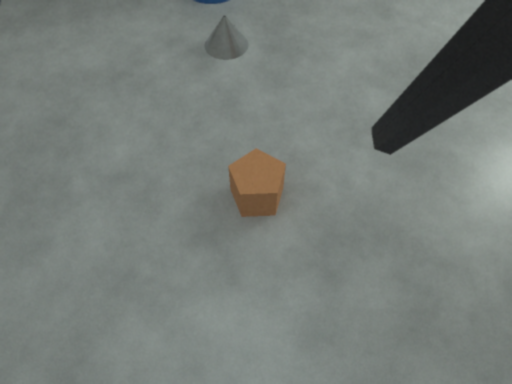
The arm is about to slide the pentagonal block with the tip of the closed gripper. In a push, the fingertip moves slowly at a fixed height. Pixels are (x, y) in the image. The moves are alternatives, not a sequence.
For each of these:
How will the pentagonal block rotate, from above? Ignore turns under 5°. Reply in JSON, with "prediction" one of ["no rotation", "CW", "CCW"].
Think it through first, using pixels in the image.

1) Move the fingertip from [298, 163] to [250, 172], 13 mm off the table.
Center of mass: [257, 184]
Looking along the push, its line passes 21 mm right of the center of mass.
Pushing on the right turns it counterclockwise.
Answer: {"prediction": "CCW"}

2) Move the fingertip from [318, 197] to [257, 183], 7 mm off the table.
Center of mass: [257, 184]
Looking along the push, its line passes 10 mm right of the center of mass.
Pushing on the right turns it counterclockwise.
Answer: {"prediction": "CCW"}
